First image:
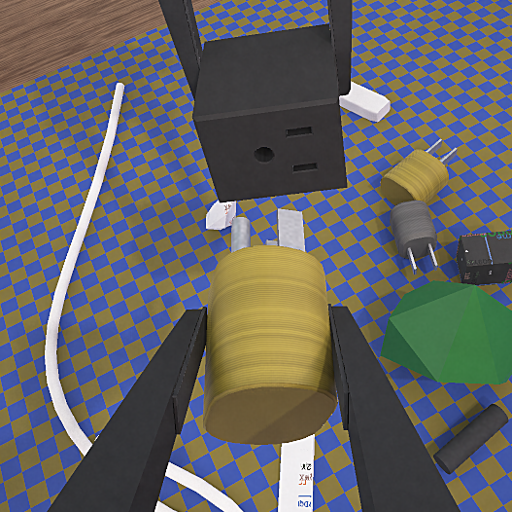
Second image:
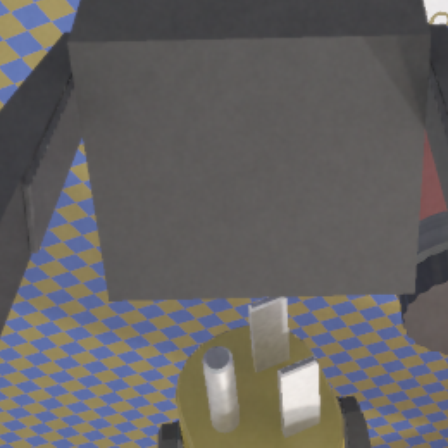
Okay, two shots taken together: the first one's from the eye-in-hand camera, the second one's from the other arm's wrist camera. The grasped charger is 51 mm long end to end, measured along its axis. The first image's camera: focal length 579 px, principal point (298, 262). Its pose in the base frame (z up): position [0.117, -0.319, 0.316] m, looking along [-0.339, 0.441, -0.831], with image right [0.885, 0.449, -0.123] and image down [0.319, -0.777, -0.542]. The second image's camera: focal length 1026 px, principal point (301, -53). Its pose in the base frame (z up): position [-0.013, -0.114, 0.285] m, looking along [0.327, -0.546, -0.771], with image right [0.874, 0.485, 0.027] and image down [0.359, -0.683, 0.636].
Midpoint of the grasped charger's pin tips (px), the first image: (263, 224)
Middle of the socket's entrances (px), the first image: (284, 153)
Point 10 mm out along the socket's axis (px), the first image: (284, 175)
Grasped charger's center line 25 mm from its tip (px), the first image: (265, 307)
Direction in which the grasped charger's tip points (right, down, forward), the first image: [-0.06, -0.81, 0.59]
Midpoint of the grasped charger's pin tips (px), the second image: (252, 344)
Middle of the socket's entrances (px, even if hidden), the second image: (284, 217)
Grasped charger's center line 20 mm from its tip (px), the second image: (258, 410)
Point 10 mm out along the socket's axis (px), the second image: (285, 265)
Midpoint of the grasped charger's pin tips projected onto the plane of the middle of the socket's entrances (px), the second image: (244, 216)
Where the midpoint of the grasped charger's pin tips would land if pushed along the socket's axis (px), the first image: (264, 156)
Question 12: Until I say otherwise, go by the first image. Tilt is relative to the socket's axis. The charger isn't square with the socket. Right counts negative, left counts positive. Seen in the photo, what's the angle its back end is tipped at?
-2°
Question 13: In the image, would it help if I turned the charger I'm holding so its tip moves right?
Yes
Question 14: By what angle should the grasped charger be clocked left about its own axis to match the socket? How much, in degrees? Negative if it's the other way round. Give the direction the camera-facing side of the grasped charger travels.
22
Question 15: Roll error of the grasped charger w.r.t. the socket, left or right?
Right
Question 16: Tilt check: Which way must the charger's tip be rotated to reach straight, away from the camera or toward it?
The tip must be rotated 6° away from the camera.
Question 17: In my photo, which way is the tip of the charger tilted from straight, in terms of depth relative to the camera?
Toward the camera
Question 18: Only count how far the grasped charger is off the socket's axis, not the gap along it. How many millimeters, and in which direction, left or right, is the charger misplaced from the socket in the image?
5.6 mm, left
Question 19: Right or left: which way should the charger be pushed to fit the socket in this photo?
It should be pushed to the right.
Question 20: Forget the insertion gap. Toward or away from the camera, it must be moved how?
Toward the camera
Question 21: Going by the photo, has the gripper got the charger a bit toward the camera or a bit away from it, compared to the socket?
A bit away from the camera, 1.3 mm.
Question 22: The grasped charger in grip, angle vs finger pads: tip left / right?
Left
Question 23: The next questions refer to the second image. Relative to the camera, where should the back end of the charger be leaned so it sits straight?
Toward the camera
